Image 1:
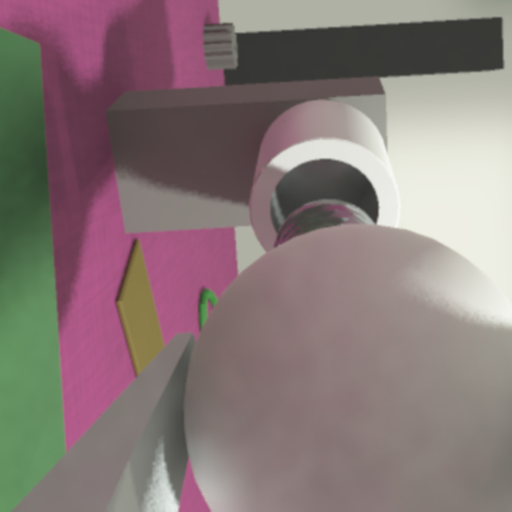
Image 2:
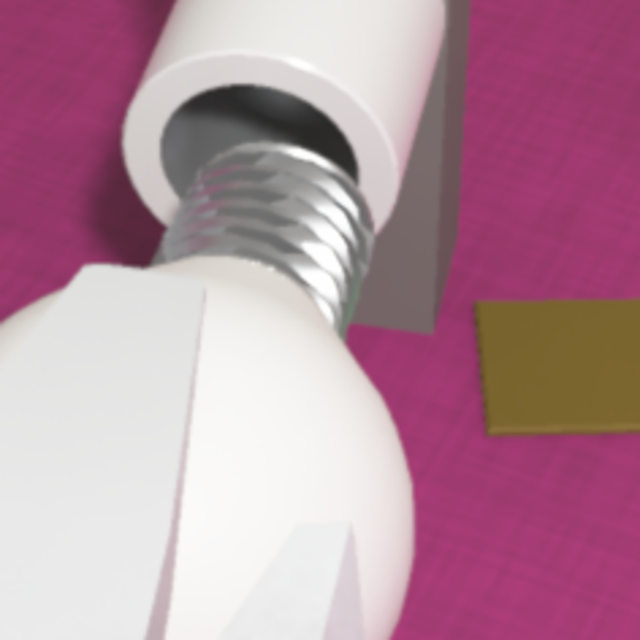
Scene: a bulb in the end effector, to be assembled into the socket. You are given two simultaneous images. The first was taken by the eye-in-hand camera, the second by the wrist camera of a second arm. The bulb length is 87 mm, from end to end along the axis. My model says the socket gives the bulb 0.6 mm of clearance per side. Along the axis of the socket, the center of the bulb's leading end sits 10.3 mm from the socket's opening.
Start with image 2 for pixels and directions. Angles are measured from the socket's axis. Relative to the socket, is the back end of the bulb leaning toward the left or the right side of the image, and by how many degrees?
Toward the left side, 1.9 degrees

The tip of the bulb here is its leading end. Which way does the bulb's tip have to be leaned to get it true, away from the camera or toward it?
Toward

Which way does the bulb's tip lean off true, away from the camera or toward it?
Away

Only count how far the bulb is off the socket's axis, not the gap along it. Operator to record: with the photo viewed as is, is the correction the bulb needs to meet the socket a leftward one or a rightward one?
Leftward

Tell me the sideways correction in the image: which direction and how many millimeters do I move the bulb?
Left, 5.0 mm
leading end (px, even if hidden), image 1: [327, 247]
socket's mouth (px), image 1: [324, 210]
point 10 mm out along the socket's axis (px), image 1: [325, 226]
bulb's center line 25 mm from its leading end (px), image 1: [338, 298]
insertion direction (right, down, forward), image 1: [-0.01, -0.34, 0.94]
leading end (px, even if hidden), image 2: [280, 219]
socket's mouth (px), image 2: [259, 165]
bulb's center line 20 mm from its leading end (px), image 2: [243, 313]
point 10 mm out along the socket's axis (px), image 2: [241, 213]
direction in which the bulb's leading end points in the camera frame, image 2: [0.15, -0.50, 0.86]
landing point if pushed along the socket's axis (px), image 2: [297, 169]
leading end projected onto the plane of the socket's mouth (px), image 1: [326, 229]
